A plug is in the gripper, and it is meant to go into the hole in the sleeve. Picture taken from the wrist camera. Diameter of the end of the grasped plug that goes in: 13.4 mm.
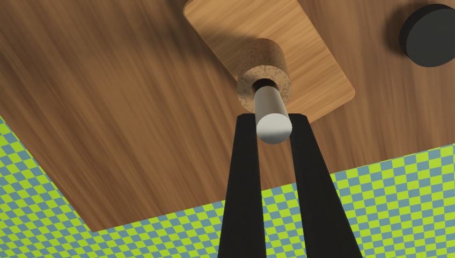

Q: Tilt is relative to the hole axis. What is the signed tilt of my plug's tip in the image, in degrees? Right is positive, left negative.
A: -2.9°

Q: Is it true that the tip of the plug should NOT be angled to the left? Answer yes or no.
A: yes

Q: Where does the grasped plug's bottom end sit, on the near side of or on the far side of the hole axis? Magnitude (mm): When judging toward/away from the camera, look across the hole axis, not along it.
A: near side, 0.6 mm

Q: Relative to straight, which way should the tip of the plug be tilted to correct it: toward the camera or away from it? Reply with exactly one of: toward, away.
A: toward

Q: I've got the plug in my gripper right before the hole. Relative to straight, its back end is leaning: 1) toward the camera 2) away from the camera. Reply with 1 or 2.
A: 1
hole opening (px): (264, 91)
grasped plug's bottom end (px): (267, 98)
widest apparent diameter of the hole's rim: 28 px
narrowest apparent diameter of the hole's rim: 25 px
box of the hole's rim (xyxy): [250, 78, 278, 103]
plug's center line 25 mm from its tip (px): (272, 124)
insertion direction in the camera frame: [0.05, -0.53, 0.85]
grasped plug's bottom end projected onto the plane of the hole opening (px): (266, 89)
